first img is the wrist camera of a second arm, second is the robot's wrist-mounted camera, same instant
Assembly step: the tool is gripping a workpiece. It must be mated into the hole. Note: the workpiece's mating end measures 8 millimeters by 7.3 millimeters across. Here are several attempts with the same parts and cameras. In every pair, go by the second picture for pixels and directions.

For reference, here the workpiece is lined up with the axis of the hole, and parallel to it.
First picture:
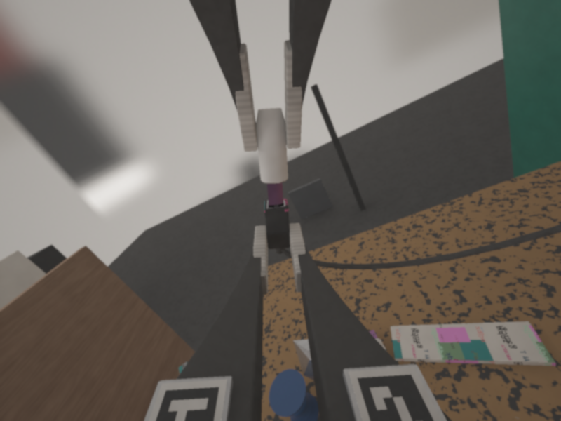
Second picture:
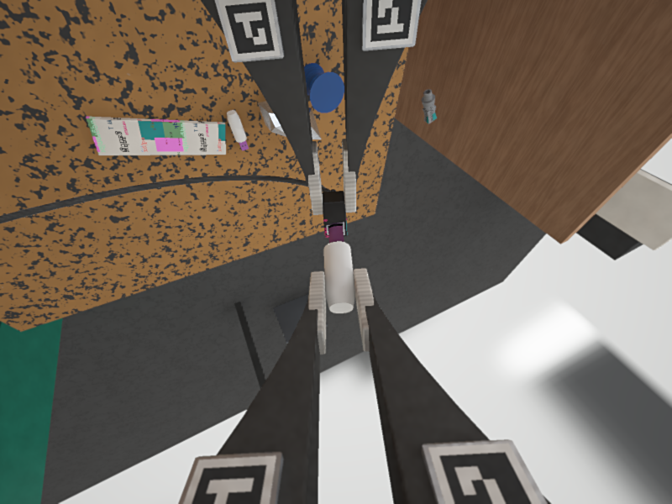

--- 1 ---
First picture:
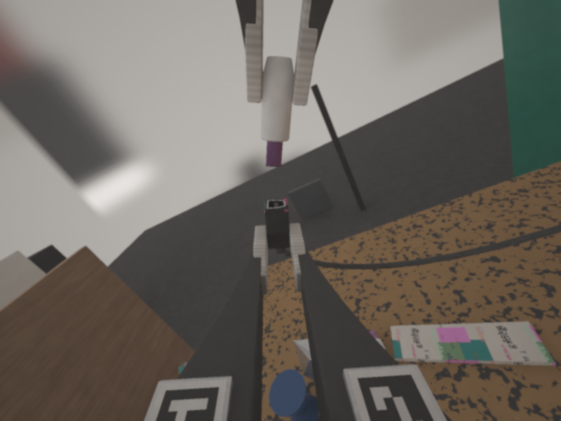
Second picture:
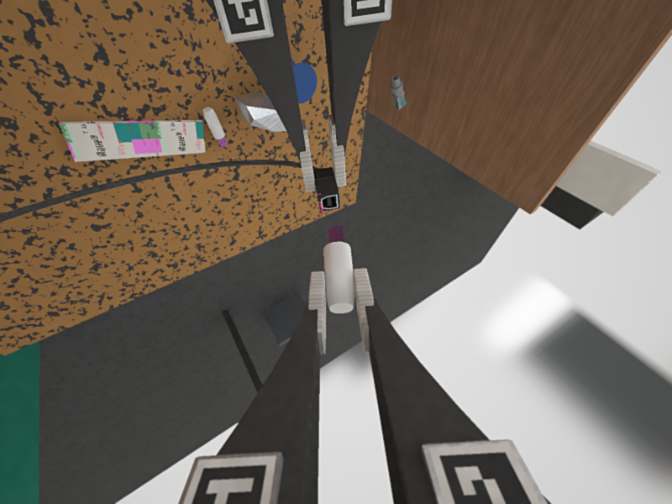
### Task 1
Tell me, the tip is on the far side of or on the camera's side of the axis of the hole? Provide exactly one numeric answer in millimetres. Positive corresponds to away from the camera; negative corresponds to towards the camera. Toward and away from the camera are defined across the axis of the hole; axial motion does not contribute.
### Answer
+1.8
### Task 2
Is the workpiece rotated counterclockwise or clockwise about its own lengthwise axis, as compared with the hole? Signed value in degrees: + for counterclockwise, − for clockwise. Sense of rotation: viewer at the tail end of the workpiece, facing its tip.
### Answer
-1
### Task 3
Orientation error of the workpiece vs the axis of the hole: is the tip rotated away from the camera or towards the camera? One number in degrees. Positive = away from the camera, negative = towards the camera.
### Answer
+1
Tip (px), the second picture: (335, 231)

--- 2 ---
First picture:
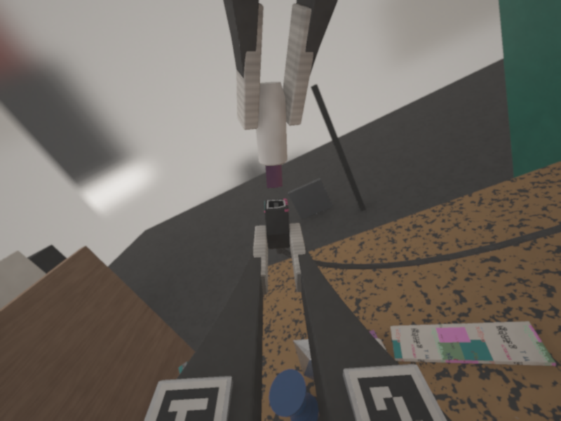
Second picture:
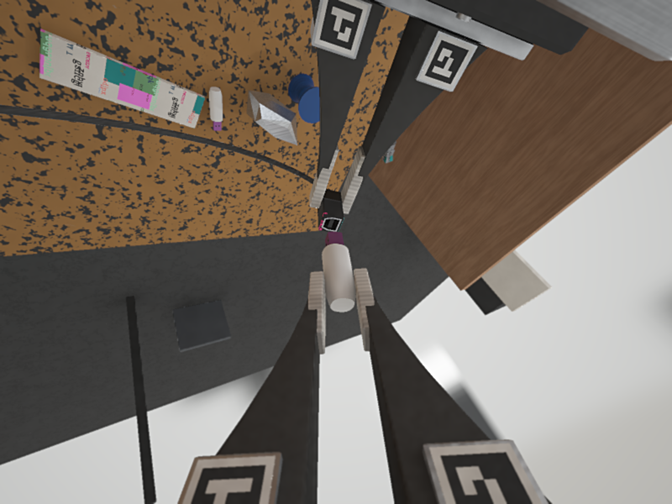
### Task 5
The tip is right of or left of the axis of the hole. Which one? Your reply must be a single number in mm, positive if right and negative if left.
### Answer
+0.5
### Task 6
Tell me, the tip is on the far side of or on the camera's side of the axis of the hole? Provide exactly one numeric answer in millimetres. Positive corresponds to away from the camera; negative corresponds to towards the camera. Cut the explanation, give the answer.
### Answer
-1.3
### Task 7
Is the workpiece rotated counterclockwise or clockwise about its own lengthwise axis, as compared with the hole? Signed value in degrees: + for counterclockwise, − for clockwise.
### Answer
-1
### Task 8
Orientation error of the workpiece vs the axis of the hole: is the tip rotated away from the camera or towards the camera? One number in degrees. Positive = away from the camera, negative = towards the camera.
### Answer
+5
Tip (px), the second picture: (332, 236)

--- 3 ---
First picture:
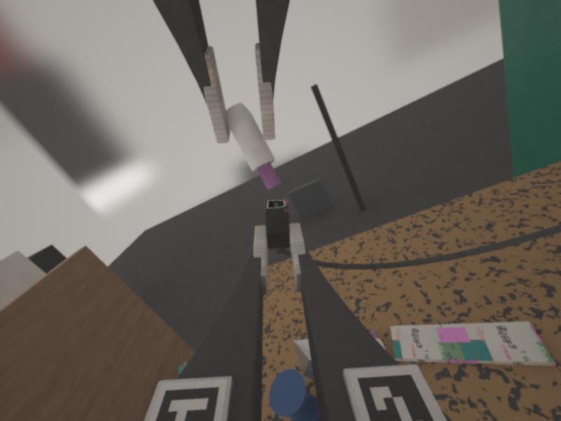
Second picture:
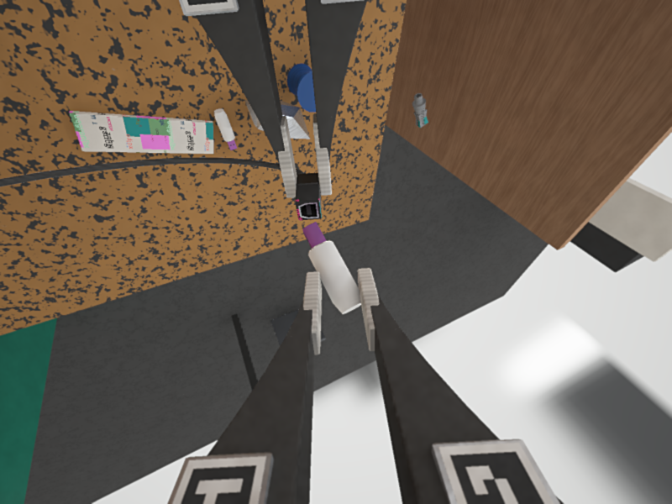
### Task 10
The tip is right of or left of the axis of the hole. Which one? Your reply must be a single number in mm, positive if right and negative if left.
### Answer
+0.6
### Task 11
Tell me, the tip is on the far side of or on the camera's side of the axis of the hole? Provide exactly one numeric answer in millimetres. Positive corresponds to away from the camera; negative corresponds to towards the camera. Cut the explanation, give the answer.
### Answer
+4.4
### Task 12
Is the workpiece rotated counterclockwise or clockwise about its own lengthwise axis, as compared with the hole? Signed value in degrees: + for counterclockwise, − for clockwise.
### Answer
+2
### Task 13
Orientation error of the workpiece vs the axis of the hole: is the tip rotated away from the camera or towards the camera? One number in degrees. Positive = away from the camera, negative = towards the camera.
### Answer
-17
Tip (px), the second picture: (309, 228)

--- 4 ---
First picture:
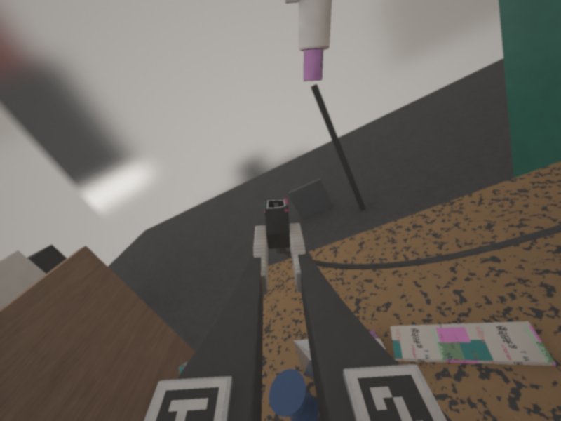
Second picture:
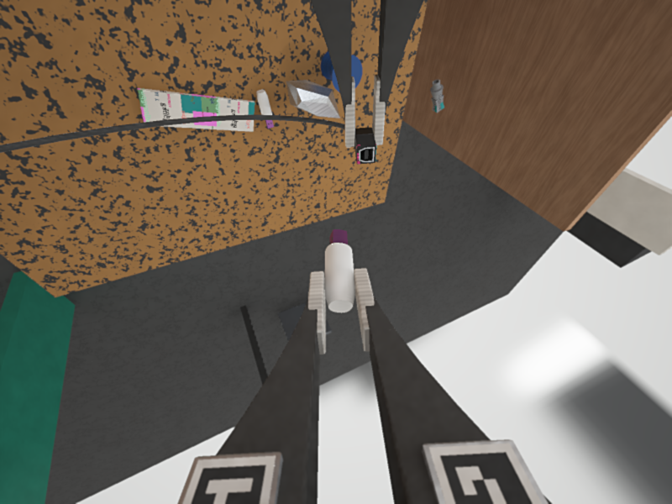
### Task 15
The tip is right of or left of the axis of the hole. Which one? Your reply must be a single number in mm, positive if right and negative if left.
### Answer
-21.8
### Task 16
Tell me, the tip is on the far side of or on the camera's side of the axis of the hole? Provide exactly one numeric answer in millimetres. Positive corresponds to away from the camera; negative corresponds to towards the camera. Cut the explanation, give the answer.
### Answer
+9.9
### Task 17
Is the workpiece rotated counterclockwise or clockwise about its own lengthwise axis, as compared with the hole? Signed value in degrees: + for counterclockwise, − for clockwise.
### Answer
-21
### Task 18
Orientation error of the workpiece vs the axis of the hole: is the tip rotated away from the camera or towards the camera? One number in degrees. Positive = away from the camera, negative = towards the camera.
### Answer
+3
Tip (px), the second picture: (337, 234)

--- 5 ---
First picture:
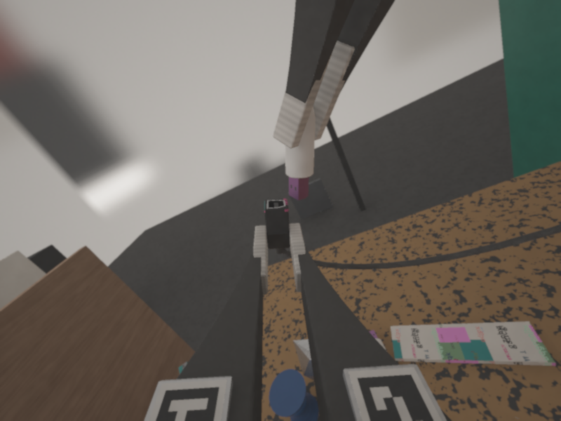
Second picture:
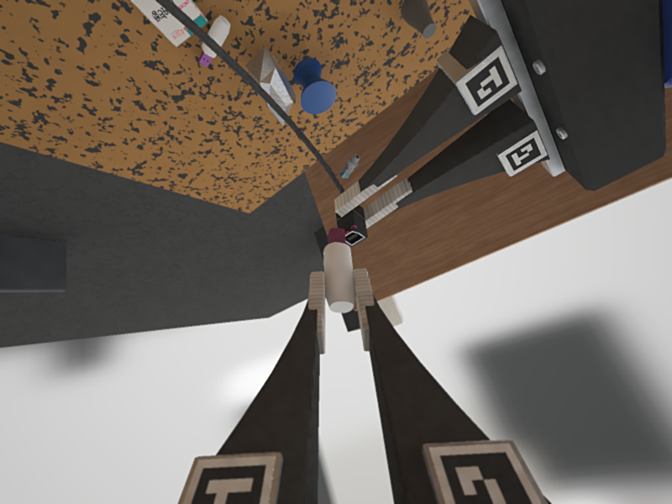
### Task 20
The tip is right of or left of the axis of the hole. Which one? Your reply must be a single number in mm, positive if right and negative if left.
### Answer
-9.1
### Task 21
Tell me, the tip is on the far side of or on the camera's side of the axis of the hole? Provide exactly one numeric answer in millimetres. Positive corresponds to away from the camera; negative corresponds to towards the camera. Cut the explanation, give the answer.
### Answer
-8.3
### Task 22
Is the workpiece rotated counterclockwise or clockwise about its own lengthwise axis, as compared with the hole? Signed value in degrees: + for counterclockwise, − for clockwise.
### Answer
+30
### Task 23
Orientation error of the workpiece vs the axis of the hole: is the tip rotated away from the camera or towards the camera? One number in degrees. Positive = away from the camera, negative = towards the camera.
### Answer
+2
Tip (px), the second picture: (335, 232)
